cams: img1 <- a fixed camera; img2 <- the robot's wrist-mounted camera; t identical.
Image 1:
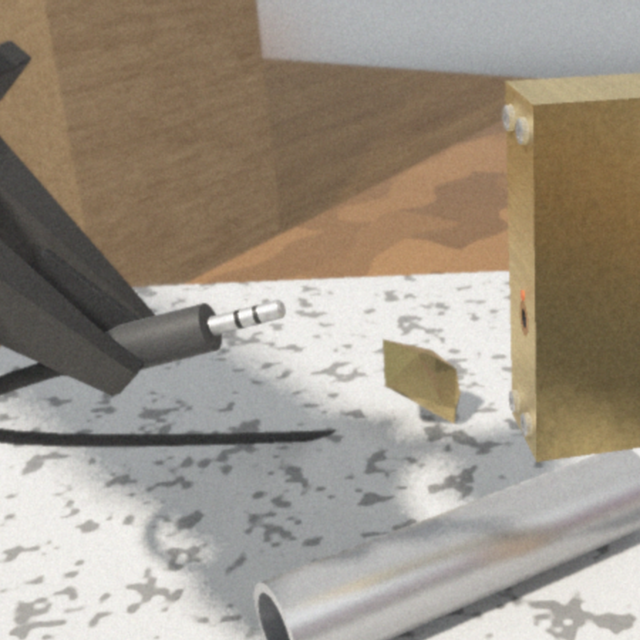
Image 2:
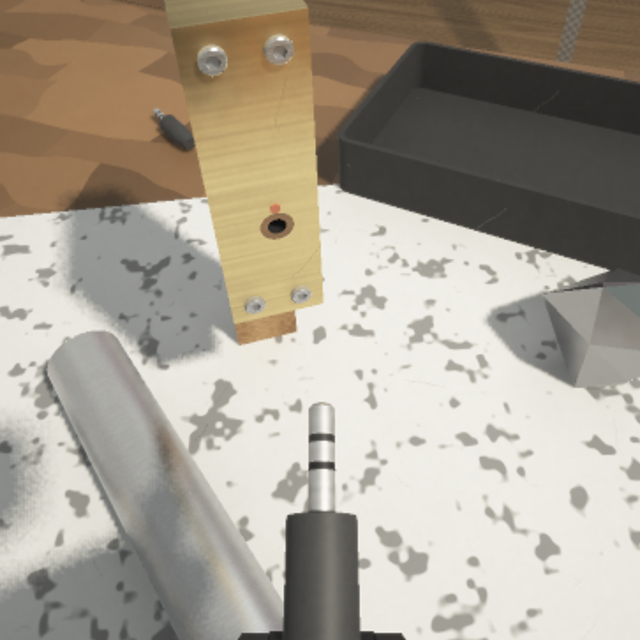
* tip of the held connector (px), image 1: [283, 308]
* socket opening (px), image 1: [524, 318]
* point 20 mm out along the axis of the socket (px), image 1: [417, 330]
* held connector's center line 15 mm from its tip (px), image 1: [205, 328]
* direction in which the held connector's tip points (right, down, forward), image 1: [0.96, -0.24, -0.14]
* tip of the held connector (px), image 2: [321, 404]
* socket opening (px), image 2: [277, 226]
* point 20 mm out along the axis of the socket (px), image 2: [302, 302]
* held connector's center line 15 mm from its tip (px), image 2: [321, 525]
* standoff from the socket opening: 43.3 mm
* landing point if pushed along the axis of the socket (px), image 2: [260, 206]
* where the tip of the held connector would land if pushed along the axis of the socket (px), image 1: [520, 284]

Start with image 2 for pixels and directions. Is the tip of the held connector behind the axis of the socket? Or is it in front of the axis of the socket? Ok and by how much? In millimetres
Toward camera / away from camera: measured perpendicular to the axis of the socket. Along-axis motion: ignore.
6.1 mm in front

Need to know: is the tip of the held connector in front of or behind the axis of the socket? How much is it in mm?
6.1 mm in front

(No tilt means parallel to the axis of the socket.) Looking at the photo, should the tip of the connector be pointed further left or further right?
It should be pointed further left.

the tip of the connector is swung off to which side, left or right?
right

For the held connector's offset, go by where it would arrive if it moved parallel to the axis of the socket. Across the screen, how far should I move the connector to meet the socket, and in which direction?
1.8 mm to the right

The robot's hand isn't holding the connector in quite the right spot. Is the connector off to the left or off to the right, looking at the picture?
It's off to the left.

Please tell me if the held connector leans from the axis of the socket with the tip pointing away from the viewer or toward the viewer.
toward

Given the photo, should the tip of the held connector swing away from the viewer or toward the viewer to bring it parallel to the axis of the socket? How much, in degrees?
13.6° away
